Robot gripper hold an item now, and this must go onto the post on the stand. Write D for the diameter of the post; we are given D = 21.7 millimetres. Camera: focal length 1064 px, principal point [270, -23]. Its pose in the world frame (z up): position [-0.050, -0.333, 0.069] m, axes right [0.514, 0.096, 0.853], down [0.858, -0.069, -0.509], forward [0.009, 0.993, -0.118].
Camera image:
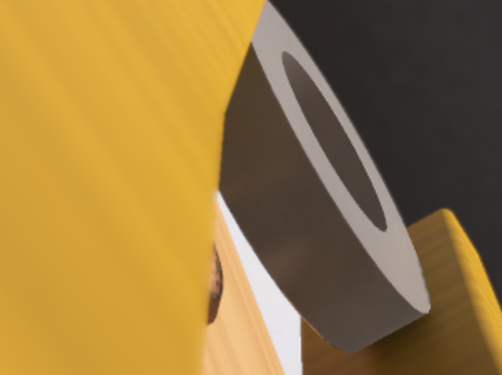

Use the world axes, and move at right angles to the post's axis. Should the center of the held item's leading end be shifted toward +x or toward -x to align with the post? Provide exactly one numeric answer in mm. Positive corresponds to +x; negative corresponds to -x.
-0.2
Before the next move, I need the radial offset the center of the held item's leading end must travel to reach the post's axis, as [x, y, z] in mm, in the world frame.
[-0.2, -0.2, 0.0]
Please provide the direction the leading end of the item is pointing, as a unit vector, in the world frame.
[0.00, 0.00, -1.00]
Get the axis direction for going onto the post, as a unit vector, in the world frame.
[0.00, 0.00, -1.00]
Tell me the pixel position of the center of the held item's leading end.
[265, 179]
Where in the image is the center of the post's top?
[181, 225]
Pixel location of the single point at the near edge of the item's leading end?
[223, 202]
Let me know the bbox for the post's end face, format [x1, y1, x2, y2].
[137, 155, 223, 299]
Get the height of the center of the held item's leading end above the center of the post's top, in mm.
10.8
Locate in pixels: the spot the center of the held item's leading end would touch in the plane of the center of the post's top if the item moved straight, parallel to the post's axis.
[182, 226]
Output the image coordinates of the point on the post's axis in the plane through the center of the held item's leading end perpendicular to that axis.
[264, 178]
